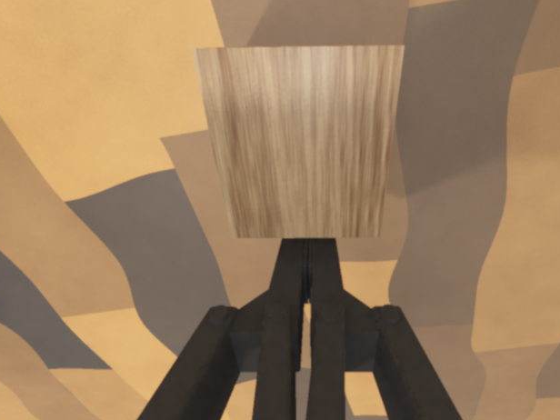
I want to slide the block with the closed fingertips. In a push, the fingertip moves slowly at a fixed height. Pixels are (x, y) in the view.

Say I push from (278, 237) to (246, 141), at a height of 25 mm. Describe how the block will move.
It slides, and turns clockwise by about 30° (seen from above).
